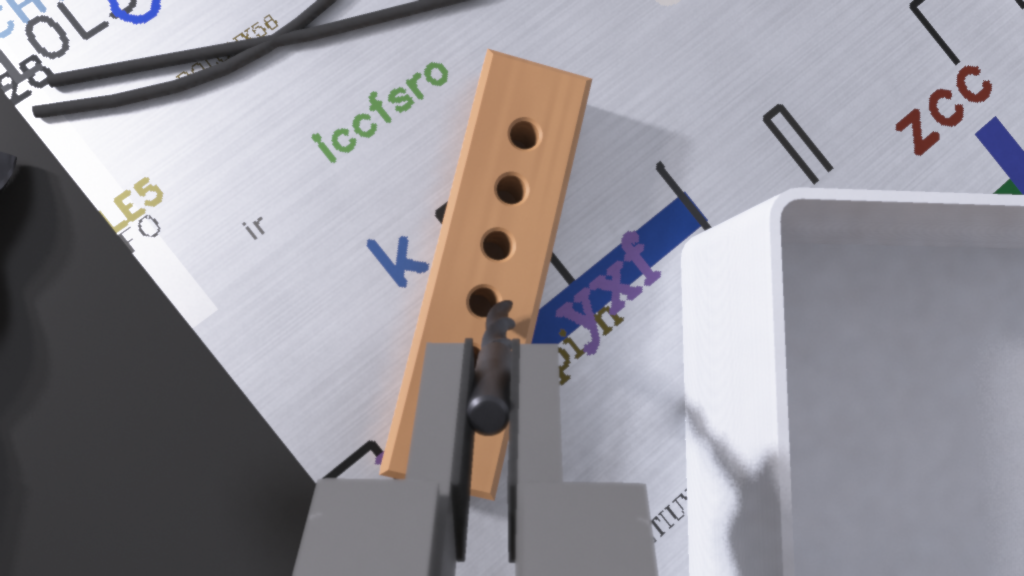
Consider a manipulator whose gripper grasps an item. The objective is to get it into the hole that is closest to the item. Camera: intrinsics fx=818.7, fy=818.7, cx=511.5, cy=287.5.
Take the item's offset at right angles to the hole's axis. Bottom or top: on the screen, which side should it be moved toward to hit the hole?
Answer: top
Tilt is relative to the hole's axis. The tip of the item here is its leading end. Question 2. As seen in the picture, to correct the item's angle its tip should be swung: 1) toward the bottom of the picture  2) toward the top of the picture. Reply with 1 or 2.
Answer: 1
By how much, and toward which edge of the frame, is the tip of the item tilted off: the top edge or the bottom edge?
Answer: 18.7° toward the top edge
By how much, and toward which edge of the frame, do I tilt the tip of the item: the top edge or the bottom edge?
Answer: 18.7° toward the bottom edge
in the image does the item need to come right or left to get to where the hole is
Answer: left
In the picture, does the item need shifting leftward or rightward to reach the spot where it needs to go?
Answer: It needs shifting leftward.
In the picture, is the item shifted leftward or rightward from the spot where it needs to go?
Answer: It's shifted rightward.
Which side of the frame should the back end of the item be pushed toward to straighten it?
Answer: Right
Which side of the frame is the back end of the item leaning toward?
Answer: Left
